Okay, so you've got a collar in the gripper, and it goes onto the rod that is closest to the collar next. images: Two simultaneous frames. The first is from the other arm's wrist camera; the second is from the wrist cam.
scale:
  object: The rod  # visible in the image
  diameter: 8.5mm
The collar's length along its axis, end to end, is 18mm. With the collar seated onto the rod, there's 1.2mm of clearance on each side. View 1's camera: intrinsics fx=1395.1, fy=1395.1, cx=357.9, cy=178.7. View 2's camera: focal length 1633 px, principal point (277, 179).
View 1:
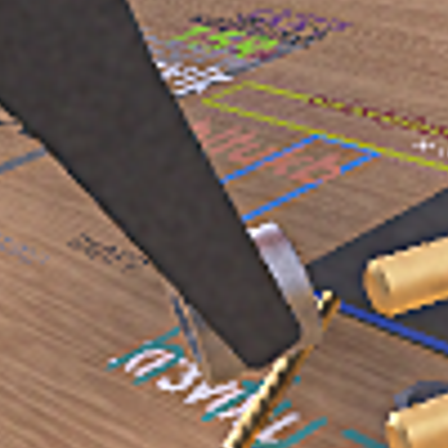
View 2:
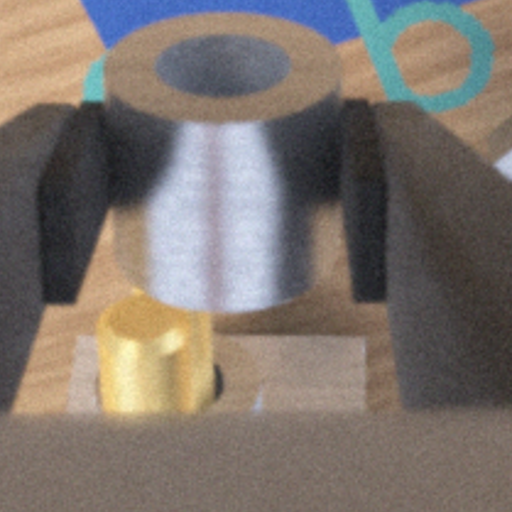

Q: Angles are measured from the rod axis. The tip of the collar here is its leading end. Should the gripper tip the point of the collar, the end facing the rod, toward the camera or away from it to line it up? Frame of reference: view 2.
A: Away from it
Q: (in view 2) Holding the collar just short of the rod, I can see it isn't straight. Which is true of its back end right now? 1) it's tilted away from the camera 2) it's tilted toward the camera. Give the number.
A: 1
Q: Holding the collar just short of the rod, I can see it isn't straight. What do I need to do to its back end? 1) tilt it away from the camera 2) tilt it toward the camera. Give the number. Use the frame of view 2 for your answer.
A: 2
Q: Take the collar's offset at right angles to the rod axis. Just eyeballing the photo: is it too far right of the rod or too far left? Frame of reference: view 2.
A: It's too far right.
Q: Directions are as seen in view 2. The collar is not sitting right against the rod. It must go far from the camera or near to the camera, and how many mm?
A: Far from the camera, by 1.9 mm.
